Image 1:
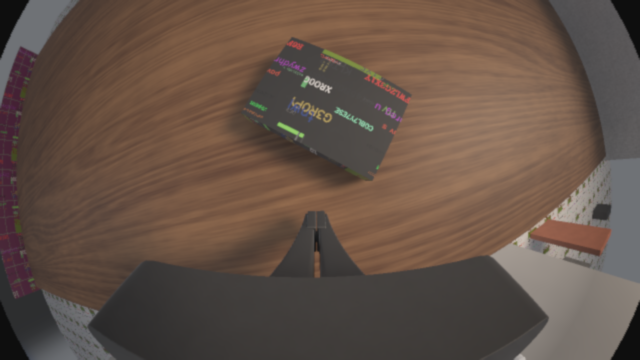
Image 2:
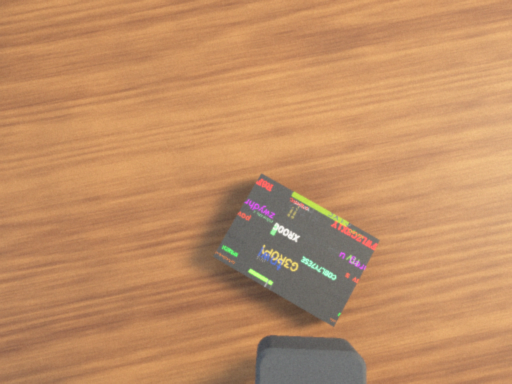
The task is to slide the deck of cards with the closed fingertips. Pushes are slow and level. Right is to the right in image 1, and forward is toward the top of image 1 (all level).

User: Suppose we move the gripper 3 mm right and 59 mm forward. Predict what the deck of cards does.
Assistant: It slides along with almost no turn.
